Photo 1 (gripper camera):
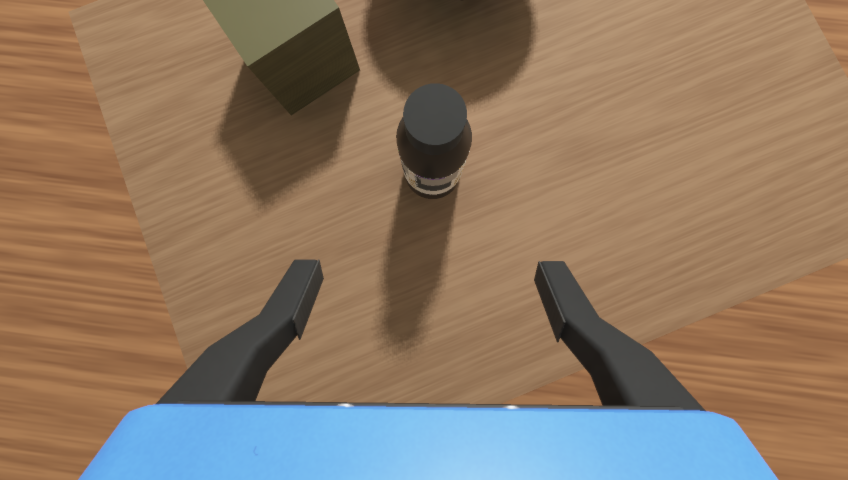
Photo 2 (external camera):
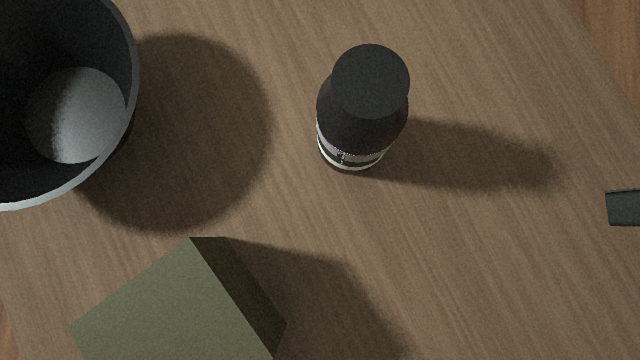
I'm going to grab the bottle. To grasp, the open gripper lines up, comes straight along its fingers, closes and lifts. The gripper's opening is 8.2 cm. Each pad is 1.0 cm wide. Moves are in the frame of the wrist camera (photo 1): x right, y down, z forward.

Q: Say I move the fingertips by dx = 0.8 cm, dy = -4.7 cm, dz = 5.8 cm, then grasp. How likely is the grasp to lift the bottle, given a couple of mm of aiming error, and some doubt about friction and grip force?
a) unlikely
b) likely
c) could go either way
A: a

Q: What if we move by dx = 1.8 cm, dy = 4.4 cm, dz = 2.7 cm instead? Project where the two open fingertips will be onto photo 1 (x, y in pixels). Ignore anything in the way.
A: [379, 359] and [556, 361]

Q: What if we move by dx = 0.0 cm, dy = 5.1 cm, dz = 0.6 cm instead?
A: [326, 394] and [531, 397]

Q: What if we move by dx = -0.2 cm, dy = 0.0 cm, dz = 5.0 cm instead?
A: [346, 261] and [501, 262]

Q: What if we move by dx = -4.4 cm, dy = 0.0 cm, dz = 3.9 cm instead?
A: [257, 262] and [421, 263]
